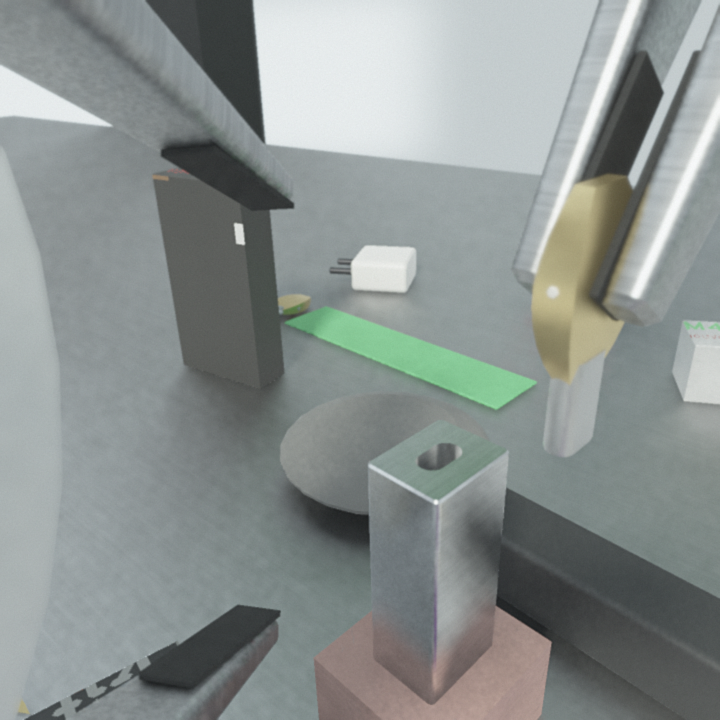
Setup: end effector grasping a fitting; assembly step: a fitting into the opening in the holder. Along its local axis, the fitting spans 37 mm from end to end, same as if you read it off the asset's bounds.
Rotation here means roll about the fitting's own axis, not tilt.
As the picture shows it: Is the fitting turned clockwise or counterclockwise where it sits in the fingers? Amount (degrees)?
0°

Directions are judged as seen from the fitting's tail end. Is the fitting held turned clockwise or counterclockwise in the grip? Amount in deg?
0°
